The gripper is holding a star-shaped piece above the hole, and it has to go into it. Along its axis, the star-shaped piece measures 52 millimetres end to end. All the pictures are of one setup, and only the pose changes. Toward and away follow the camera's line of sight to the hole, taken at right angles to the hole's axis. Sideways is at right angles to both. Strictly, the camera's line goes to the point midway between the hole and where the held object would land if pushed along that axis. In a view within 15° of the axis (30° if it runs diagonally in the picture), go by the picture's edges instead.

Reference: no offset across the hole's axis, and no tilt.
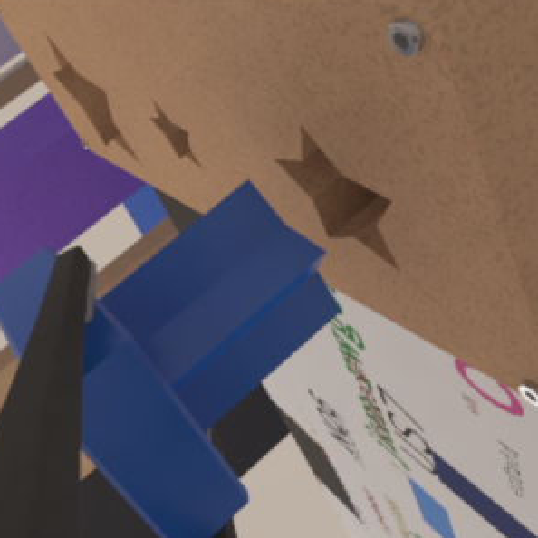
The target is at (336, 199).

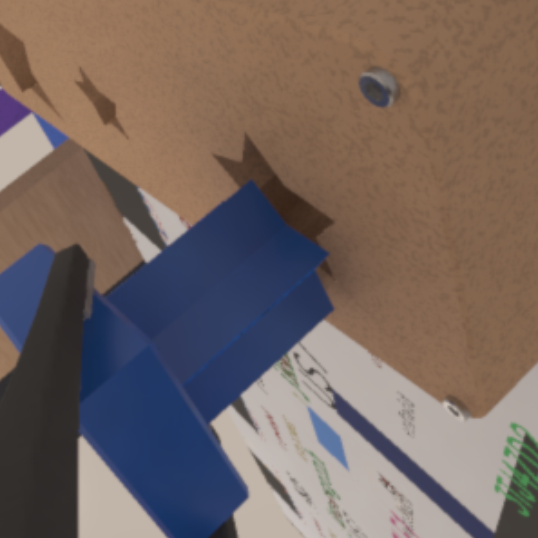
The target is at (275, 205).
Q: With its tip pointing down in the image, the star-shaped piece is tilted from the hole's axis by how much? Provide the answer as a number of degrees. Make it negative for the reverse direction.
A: 0
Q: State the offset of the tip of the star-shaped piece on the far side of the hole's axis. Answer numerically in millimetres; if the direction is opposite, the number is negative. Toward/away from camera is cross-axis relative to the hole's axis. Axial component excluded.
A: +7.1

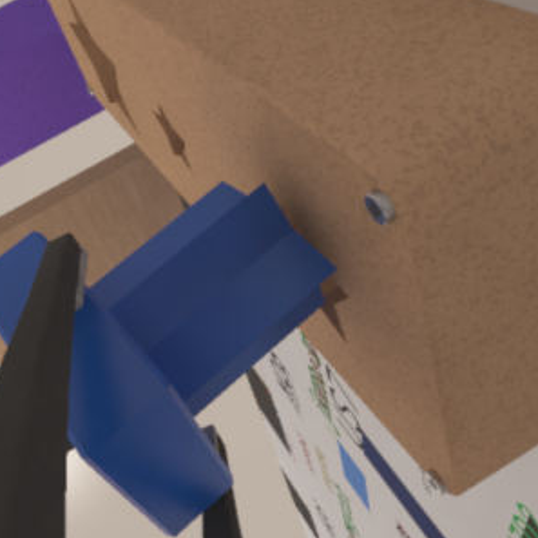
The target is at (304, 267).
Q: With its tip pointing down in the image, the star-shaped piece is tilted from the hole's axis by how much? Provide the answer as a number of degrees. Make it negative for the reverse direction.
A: -10
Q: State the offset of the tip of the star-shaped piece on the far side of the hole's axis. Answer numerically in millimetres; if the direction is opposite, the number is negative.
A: -12.3

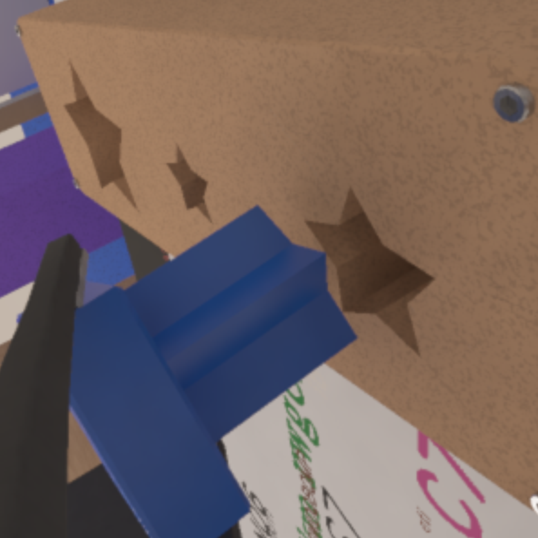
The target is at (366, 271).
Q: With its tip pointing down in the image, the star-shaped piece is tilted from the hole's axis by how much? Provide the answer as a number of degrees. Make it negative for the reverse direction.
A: -4
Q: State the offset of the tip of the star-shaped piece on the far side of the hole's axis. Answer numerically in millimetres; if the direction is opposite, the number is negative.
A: +7.8

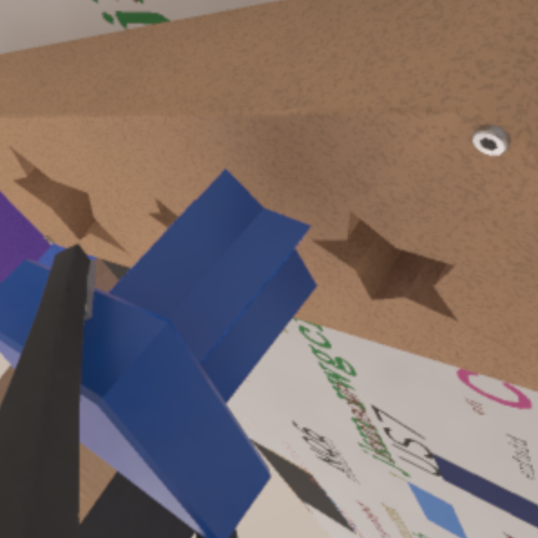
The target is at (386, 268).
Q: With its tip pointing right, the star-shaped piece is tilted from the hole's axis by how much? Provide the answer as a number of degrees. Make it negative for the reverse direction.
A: +4
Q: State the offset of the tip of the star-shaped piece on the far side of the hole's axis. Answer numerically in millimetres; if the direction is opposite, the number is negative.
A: -9.4

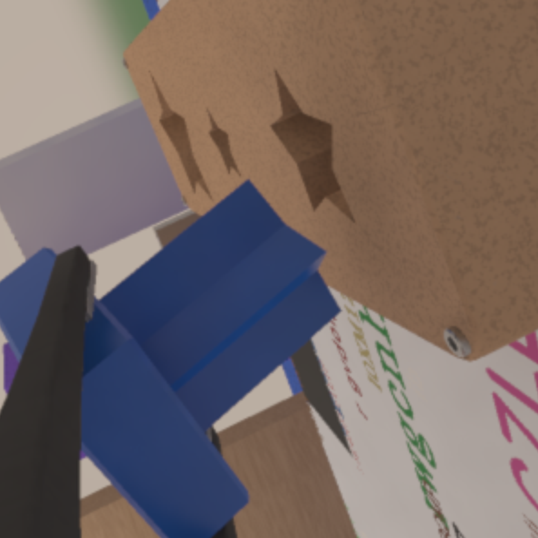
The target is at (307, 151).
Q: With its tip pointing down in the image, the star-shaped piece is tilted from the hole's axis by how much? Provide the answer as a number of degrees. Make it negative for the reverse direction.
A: -14
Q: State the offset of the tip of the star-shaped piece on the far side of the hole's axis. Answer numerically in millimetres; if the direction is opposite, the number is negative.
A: -5.1

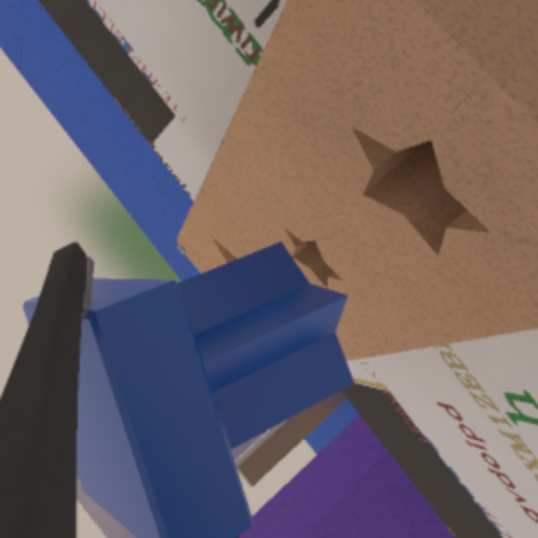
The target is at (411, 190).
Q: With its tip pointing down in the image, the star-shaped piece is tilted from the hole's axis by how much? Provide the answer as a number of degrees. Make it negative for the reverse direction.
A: +13
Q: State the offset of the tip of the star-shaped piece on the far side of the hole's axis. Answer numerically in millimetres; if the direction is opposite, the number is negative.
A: +9.4

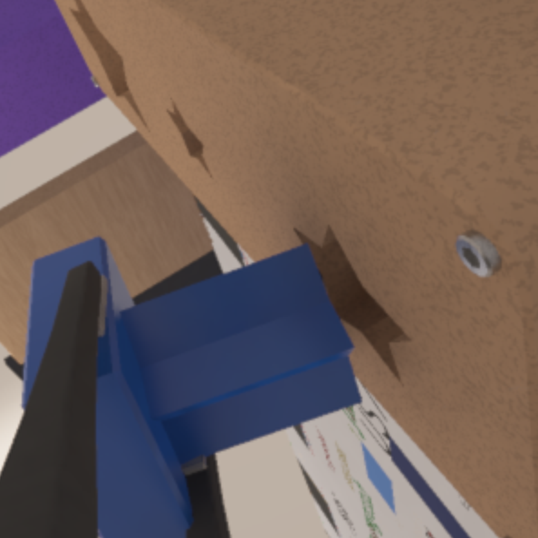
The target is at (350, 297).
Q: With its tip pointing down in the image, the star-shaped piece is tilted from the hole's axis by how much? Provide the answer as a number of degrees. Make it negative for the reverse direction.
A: +12
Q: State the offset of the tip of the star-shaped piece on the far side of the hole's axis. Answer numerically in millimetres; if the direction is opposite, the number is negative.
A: +6.4
